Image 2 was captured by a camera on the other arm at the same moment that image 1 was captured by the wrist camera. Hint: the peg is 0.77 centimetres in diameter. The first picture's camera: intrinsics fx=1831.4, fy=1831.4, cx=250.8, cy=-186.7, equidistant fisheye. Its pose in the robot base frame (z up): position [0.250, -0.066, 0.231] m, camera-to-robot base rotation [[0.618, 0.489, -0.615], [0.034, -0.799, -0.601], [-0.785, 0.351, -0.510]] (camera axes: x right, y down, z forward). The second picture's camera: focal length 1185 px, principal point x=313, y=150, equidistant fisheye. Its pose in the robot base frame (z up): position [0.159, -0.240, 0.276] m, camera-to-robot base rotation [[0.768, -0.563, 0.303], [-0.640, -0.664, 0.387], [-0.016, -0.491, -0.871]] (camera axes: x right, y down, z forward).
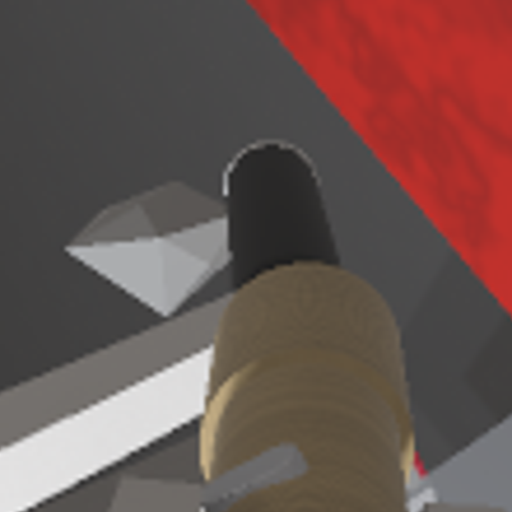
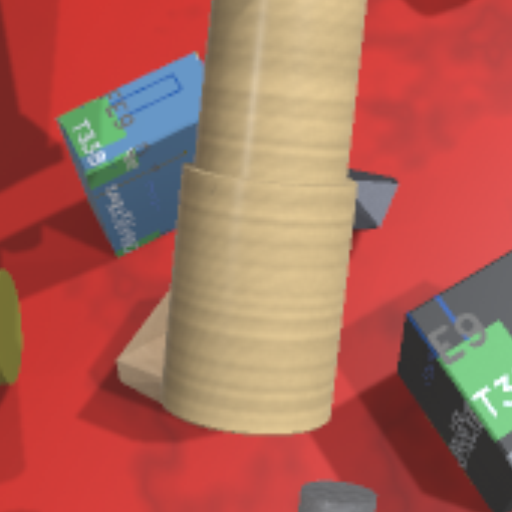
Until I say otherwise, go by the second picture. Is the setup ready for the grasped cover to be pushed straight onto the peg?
Not yet. Swing the grasped cover's rear end 4 degrees farther from the camera, pivoting on its leading end. Shift the grasped cover 10 mm right and 4 mm closer to the camera. Then push it straight on.
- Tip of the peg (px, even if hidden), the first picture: x=314, y=434
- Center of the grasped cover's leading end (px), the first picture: x=307, y=349
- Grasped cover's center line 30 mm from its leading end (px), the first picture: x=306, y=475
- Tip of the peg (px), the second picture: x=339, y=492
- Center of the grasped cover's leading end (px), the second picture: x=245, y=408
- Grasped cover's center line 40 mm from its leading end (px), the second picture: x=287, y=18
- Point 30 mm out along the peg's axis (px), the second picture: x=373, y=197
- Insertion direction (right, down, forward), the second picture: [-0.11, 0.99, 0.01]
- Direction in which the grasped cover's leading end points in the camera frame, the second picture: [-0.11, 0.99, 0.08]
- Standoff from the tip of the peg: 7 mm
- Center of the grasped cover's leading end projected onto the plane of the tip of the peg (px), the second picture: x=238, y=469
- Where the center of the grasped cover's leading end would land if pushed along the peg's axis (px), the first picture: x=303, y=329
